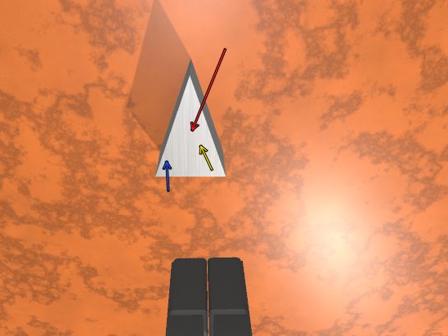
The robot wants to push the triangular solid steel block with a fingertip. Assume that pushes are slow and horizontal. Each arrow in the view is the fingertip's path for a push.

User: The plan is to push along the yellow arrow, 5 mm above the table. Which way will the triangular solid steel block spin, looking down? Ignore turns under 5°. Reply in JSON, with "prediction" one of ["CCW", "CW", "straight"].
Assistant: {"prediction": "straight"}
